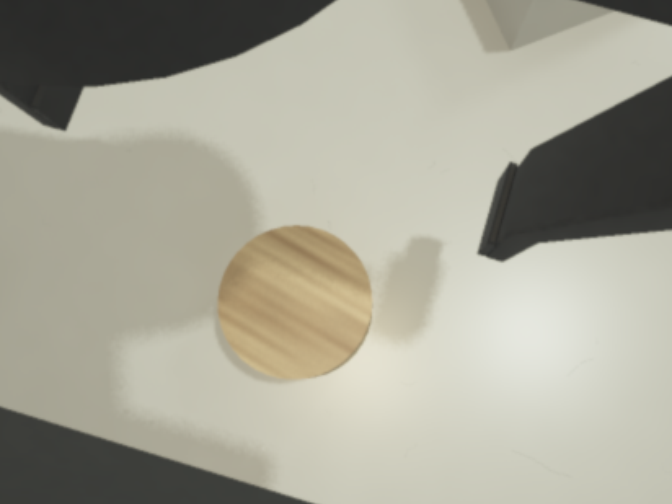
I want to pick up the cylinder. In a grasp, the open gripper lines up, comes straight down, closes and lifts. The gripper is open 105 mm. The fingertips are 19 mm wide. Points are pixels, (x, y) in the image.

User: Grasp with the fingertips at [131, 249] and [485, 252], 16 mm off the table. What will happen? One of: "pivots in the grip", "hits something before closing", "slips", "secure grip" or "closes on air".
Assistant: secure grip
